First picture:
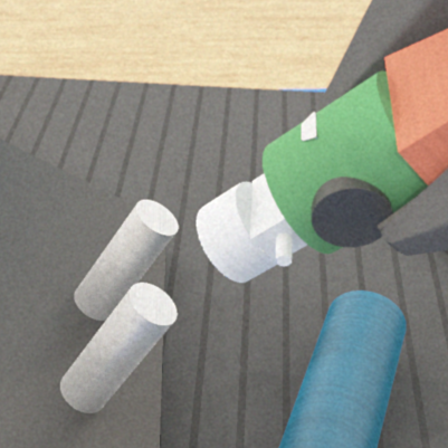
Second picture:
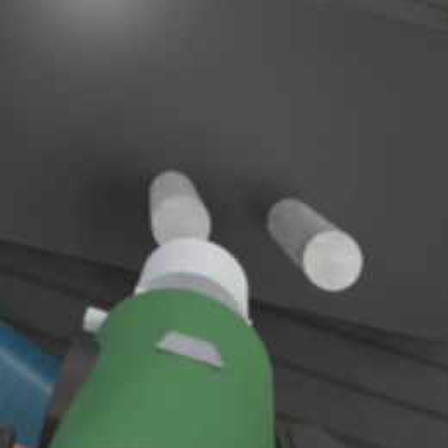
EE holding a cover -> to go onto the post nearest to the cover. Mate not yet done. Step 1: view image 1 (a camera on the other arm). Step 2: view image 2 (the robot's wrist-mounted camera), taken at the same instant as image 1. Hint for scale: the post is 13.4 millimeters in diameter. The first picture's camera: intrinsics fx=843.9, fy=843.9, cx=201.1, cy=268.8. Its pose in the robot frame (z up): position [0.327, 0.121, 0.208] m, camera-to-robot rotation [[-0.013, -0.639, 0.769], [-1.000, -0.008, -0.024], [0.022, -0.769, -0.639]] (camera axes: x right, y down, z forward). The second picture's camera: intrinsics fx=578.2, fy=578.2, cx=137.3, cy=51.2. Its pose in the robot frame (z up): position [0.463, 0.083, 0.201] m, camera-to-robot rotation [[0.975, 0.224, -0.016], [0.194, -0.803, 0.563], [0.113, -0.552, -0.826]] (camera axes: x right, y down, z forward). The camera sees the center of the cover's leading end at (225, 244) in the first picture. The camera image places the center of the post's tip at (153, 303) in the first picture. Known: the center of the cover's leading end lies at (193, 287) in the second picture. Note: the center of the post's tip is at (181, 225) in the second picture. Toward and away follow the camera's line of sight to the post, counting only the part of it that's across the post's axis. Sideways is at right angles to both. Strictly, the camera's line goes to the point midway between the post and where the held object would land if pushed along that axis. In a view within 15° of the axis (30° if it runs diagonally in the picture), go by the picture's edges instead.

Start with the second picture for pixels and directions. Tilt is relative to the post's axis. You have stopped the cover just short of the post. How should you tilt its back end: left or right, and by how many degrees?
Right, 14.1°
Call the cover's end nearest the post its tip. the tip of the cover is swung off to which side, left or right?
right
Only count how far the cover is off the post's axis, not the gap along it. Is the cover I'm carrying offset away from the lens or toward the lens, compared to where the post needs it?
It's offset away from the lens.
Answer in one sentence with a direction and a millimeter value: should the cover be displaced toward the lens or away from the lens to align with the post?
It should be displaced 6 mm toward the lens.
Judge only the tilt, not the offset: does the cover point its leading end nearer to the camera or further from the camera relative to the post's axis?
nearer
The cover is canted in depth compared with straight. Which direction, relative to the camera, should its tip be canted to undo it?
Away from the camera
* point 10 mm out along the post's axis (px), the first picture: (174, 277)
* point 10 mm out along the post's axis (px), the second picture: (184, 236)
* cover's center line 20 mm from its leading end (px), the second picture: (181, 359)
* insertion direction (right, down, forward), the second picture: [0.00, 0.06, 1.00]
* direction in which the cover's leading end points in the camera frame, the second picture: [0.19, -0.17, 0.97]
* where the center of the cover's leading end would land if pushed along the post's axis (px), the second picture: (184, 251)
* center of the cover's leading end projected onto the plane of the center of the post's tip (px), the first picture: (173, 307)
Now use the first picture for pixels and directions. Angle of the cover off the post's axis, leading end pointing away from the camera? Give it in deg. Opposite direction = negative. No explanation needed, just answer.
0.9
